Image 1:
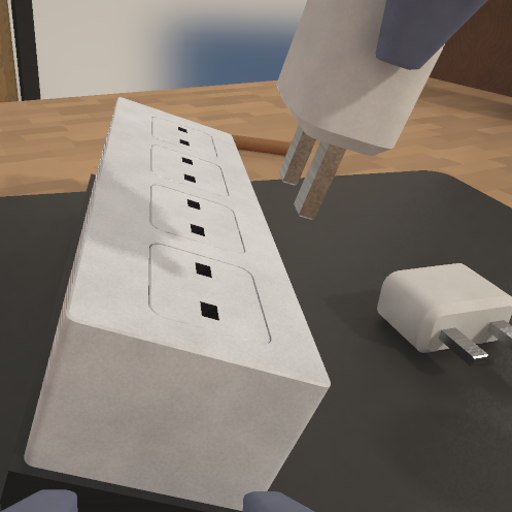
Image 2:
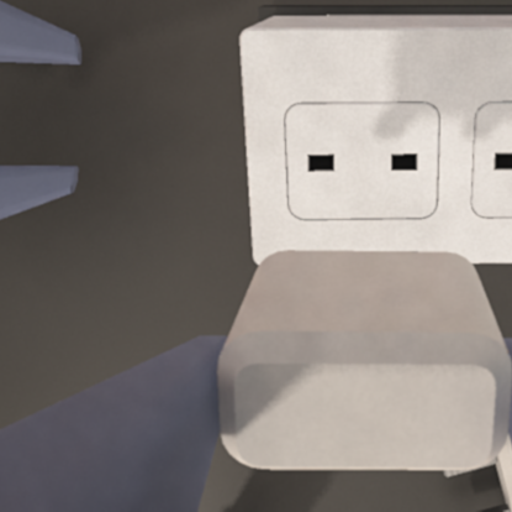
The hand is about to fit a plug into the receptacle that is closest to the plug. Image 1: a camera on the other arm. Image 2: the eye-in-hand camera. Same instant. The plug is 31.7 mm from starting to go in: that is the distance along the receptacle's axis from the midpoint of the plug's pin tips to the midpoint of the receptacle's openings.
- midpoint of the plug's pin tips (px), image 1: [294, 195]
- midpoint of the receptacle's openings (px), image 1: [206, 289]
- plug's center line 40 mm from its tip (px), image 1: [365, 28]
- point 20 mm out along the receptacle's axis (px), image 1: [233, 224]
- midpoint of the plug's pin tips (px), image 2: [367, 258]
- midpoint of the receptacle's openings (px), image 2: [362, 162]
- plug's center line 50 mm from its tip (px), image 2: [365, 410]
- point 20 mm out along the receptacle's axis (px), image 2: [363, 188]
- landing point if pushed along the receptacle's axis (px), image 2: [366, 204]
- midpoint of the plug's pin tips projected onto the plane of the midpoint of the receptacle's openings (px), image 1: [246, 299]

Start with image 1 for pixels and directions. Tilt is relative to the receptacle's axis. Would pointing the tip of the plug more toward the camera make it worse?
No

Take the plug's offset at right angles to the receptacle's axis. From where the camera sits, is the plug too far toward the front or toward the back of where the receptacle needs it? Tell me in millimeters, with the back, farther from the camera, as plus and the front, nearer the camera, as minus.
+4.4 mm

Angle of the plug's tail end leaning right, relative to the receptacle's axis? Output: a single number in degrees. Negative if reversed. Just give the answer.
-2.0

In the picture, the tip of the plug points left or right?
right

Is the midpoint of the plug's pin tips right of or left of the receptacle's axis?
right

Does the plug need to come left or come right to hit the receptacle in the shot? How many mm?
Left, 11.1 mm

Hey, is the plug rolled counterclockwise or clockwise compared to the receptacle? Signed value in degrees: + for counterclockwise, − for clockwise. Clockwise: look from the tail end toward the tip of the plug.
-1.0

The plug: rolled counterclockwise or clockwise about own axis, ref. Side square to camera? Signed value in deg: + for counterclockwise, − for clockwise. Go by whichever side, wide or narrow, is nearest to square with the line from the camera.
18.1
